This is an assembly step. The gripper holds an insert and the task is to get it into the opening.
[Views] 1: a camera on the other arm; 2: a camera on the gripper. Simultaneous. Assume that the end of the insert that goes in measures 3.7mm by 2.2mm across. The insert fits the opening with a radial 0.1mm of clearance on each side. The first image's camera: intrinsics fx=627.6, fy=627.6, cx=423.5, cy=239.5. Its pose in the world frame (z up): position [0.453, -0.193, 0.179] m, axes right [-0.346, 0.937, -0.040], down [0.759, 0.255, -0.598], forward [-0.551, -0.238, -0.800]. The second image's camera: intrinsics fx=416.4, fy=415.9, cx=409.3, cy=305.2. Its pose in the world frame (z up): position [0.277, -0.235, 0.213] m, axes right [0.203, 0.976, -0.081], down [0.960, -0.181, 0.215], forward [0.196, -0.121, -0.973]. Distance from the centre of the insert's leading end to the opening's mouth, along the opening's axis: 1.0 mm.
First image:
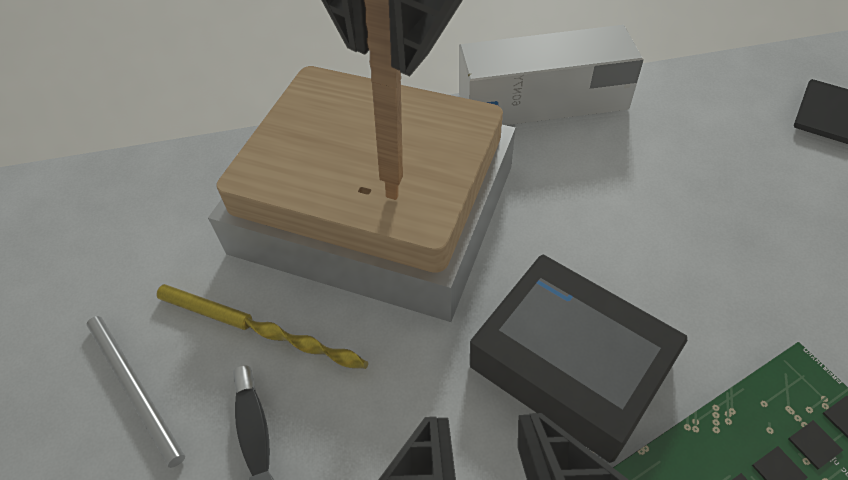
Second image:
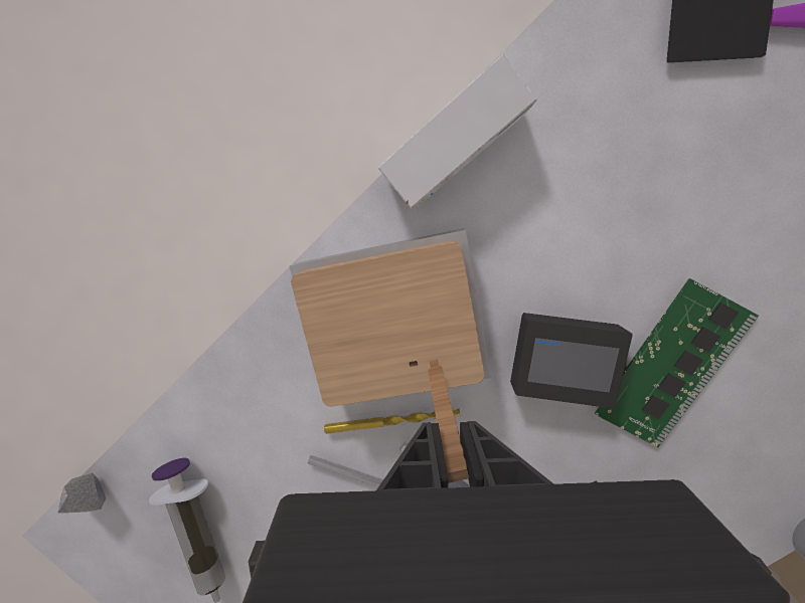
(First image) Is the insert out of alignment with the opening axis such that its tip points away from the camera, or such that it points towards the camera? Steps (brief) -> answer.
If it were straight, the insert would be seen about 41° from end-on
It's seen about 34° from end-on
Its tail end leans 41 - 34 = 7° towards the camera, so its tip points away from the camera
So: Away

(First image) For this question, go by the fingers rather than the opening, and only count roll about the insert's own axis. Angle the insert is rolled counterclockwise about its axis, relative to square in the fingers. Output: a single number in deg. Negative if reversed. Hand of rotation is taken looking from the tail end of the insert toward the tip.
12

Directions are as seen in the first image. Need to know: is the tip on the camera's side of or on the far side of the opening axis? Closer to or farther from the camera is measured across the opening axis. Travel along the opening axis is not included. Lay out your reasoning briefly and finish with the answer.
The first image: tip at (392, 196), opening at (364, 190)
The second image: tip at (433, 361), opening at (413, 363)
Let g be the gap along the axis, d the offset away from the first image's camera, and s the offset to the right in the first image
s ≈ 8.1 mm
In the first image it looks -3.1 mm out along the axis: 0.67 g + 0.74 d - 0.02 s = -3.1
In the second image it looks -2.8 mm out along the axis: 0.36 g - 0.58 d - 0.73 s = -2.8
Solving: g = 0.9 mm, d = -4.8 mm
So: Camera's side

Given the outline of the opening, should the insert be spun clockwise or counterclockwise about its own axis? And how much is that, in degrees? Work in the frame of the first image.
2 degrees clockwise

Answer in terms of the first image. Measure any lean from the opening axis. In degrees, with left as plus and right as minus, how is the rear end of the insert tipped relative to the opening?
-2°

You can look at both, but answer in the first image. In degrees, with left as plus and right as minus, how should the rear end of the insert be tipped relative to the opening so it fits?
+2°

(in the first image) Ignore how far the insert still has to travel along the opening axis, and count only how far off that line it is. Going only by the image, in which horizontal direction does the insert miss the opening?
Rightward

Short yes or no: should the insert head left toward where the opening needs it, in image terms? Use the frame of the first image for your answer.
Yes
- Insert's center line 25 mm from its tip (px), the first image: (389, 145)
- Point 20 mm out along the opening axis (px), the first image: (356, 144)
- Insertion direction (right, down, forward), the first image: [0.04, 0.60, 0.80]
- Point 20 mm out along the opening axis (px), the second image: (409, 380)
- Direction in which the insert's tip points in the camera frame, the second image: [-0.03, -0.29, 0.96]
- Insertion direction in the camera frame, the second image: [0.08, -0.22, 0.97]
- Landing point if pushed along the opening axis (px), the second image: (433, 360)
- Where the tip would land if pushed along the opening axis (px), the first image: (392, 198)

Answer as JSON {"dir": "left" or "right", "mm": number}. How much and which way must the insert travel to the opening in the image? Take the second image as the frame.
{"dir": "left", "mm": 9.0}

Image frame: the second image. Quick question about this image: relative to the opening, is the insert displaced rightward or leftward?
It's displaced rightward.
